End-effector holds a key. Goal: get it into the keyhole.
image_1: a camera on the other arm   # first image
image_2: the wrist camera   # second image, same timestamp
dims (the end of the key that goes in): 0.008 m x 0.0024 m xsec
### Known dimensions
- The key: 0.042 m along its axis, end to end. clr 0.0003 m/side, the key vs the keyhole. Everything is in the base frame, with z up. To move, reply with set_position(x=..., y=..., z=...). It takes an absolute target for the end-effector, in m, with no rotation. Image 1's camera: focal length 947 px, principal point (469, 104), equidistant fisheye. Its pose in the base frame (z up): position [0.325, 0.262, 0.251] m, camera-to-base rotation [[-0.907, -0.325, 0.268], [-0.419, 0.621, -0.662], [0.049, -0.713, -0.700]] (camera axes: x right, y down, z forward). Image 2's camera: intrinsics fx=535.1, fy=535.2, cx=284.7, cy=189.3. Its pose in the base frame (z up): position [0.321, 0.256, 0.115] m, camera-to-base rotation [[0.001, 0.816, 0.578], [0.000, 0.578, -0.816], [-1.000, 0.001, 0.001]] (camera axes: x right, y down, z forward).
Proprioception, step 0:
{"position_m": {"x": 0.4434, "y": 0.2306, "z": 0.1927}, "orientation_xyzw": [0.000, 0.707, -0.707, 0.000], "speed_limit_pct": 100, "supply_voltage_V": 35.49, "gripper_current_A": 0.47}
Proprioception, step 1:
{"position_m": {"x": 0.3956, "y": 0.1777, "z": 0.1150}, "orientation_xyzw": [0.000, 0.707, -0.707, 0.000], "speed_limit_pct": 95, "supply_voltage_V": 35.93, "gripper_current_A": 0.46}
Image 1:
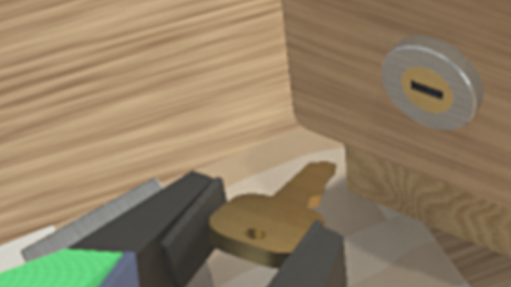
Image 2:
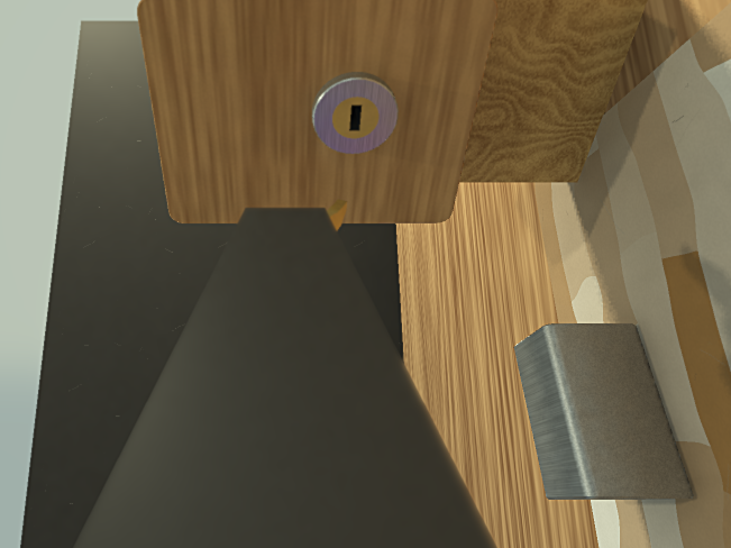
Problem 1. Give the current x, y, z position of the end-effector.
{"x": 0.3956, "y": 0.1777, "z": 0.1150}
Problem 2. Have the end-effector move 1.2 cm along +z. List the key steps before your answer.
Now at {"x": 0.3956, "y": 0.1777, "z": 0.1150}
Move by {"x": 0.0000, "y": 0.0000, "z": 0.0120}
x: 0.3956 + 0.0000 = 0.3956
y: 0.1777 + 0.0000 = 0.1777
z: 0.1150 + 0.0120 = 0.1270
Answer: set_position(x=0.3956, y=0.1777, z=0.1270)
